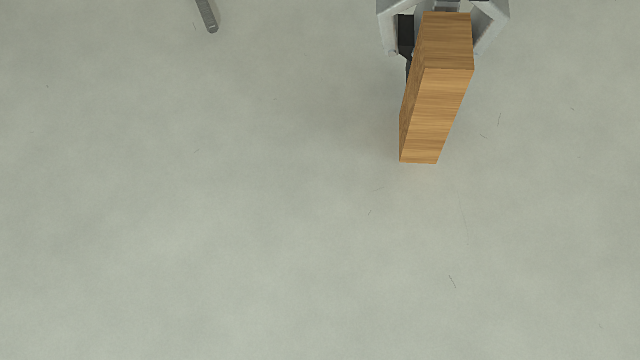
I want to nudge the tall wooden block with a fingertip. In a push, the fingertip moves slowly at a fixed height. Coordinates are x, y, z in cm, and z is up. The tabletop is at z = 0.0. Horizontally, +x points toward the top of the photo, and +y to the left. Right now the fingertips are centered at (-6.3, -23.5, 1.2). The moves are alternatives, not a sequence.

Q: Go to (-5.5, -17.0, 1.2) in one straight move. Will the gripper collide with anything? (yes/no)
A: no

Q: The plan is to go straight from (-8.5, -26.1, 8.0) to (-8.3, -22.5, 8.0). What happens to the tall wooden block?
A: It starts to tip over.
